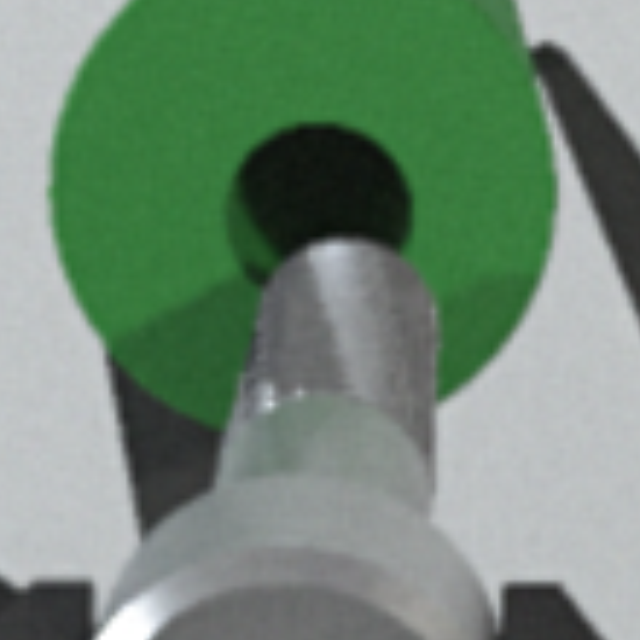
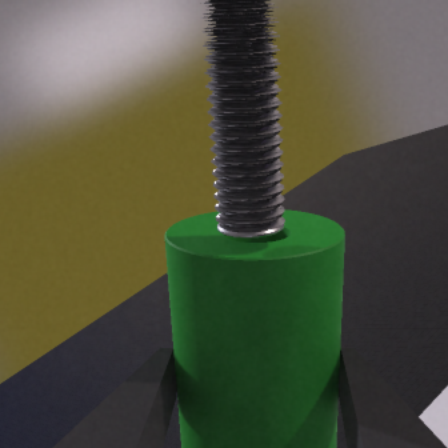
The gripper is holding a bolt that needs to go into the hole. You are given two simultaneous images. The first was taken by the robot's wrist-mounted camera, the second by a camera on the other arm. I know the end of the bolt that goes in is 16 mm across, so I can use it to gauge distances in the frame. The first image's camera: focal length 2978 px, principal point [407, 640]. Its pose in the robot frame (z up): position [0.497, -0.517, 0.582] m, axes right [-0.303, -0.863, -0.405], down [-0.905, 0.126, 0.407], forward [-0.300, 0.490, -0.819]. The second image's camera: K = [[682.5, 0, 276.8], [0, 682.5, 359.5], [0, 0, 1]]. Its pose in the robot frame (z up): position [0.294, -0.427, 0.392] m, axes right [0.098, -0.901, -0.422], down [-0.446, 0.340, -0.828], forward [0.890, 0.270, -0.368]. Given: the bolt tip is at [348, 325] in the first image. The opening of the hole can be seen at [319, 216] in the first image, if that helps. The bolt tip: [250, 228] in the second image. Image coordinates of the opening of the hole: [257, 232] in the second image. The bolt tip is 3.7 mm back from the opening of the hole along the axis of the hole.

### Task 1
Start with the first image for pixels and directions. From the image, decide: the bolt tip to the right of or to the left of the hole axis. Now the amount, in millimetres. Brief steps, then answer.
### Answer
Tip at [348, 325], hole at [319, 216]
Gap along the axis ≈ 3.7 mm
Pushed straight in, it lands at [349, 316]
Its miss has a component of 28.8 px to the right
Scale that way ≈ 11.47 px/mm
Offset = 28.8 / 11.47 = 2.5 mm
Answer: Right, 2.5 mm
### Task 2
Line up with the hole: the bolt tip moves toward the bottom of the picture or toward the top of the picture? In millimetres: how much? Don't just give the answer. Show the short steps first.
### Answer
Tip at [348, 325], hole at [319, 216]
Gap along the axis ≈ 3.7 mm
Pushed straight in, it lands at [349, 316]
Its miss has a component of 99.8 px toward the bottom of the picture
Scale that way ≈ 11.34 px/mm
Offset = 99.8 / 11.34 = 8.8 mm
Answer: Up, 8.8 mm
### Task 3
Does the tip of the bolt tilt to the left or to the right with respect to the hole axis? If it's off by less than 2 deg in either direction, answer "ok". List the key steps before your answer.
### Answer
Tip at [348, 325]
50 mm back along its center line: [322, 507]
If it were straight, that would be at [331, 478]
The difference has a component of 8.9 px to the left
At about 14.16 px/mm, that's 8.9 / 14.16 = 0.6 mm
Its rear end leans asin(0.6 / 50) = 1° that way, so its tip points to the right
Answer: ok
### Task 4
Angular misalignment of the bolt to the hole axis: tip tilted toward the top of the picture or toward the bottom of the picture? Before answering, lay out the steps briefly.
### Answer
Tip at [348, 325]
50 mm back along its center line: [322, 507]
If it were straight, that would be at [331, 478]
The difference has a component of 28.7 px toward the bottom of the picture
At about 13.66 px/mm, that's 28.7 / 13.66 = 2.1 mm
Its rear end leans asin(2.1 / 50) = 2° that way, so its tip points toward the top of the picture
Answer: Up
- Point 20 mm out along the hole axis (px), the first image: [311, 262]
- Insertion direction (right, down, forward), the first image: [0.00, -0.32, 0.95]
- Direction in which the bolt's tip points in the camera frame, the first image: [0.02, -0.36, 0.93]
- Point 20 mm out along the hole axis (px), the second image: [255, 148]
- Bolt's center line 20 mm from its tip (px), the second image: [246, 138]
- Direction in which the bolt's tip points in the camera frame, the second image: [0.03, 0.88, 0.48]
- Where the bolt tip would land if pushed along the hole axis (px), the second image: [251, 243]
